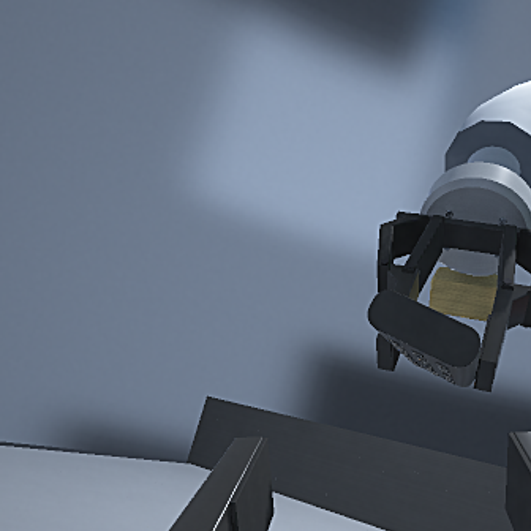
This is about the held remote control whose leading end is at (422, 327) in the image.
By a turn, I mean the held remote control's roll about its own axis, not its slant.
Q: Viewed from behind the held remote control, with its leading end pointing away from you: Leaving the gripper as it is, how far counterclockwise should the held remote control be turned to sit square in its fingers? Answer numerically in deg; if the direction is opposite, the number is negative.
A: -15

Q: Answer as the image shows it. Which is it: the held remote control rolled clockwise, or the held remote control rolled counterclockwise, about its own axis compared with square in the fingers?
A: clockwise

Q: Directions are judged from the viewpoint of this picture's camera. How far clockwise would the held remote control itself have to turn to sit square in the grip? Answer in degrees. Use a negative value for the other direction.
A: -15
